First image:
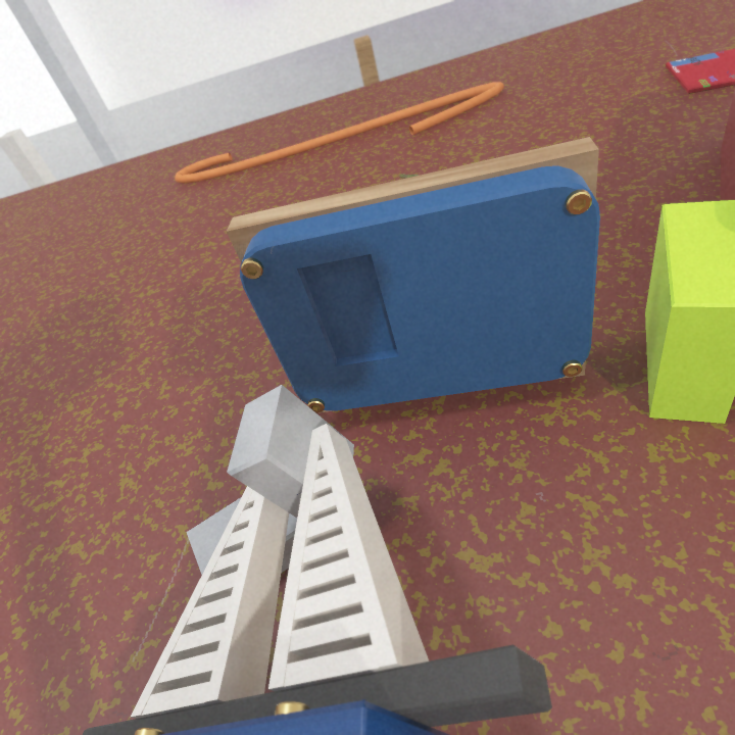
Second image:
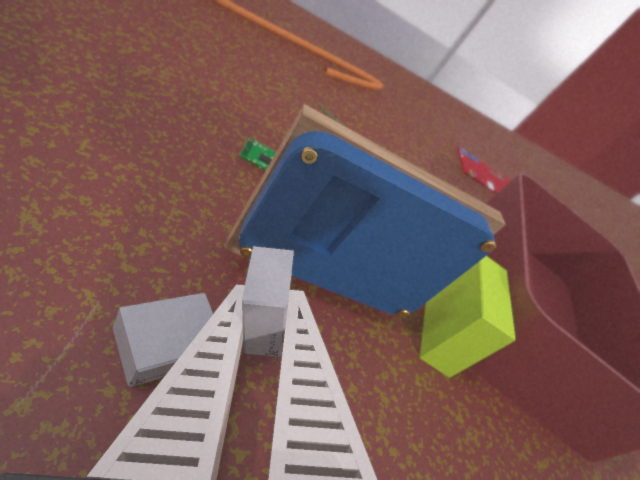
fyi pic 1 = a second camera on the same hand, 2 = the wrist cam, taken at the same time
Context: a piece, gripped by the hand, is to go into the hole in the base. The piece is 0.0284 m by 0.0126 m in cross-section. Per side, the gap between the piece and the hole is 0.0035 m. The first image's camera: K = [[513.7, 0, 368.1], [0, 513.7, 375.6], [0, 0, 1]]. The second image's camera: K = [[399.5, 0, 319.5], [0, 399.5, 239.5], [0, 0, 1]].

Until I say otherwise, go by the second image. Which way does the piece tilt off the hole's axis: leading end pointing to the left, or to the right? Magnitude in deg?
0°

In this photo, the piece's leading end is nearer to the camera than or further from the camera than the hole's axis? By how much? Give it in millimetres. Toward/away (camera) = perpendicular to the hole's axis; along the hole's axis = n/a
5 mm further

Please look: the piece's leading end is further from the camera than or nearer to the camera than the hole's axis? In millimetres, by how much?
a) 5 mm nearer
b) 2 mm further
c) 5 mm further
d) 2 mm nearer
c

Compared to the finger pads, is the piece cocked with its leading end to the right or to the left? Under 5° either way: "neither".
neither

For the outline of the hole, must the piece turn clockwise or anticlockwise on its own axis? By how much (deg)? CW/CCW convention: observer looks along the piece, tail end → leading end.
23° clockwise
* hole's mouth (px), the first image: (351,315)
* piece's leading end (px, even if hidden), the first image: (302,423)
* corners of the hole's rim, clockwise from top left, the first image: (296,268), (370,253), (399,356), (335,366)
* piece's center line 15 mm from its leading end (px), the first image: (294,470)
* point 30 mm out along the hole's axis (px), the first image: (344,394)
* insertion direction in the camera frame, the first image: [0.03, -0.70, 0.71]
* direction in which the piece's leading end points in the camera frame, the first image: [0.03, -0.70, 0.71]
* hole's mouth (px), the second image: (331,219)
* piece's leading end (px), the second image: (272,276)
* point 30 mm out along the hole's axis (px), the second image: (330,280)
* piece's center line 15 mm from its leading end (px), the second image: (266,312)
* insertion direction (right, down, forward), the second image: [0.03, -0.70, 0.71]
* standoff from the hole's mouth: 26 mm
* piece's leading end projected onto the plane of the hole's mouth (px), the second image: (280,224)
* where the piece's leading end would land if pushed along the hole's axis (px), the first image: (313,357)
